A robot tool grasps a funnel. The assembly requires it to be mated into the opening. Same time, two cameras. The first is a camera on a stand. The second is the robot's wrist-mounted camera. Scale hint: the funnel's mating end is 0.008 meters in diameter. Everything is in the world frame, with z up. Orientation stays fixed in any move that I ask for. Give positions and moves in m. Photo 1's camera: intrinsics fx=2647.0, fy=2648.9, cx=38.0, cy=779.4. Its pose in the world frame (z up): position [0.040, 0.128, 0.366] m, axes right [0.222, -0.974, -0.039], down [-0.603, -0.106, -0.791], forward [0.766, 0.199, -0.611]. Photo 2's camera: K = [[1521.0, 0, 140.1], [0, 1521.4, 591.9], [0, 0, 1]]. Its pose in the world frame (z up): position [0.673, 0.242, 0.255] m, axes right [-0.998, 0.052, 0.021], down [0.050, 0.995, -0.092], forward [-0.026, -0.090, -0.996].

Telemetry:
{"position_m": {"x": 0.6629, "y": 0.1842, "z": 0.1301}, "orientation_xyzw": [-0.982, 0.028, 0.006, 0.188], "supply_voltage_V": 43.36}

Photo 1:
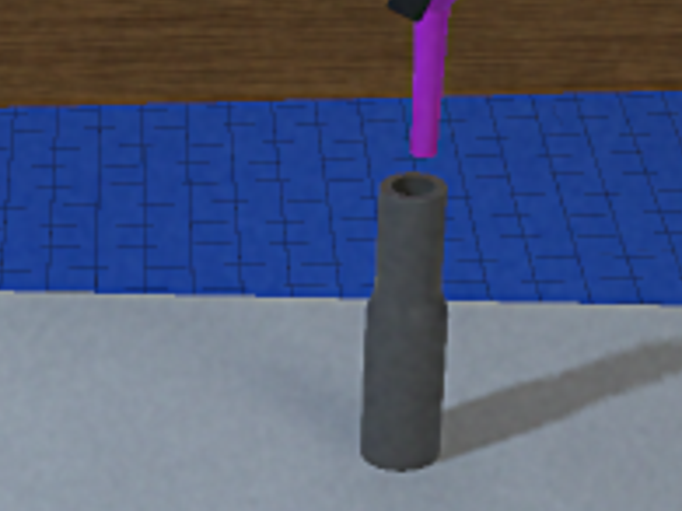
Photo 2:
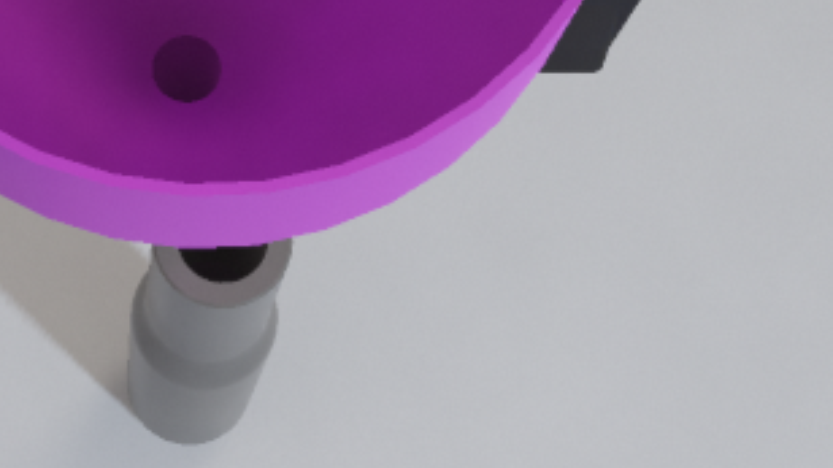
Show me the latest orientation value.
[-0.982, 0.028, 0.006, 0.188]
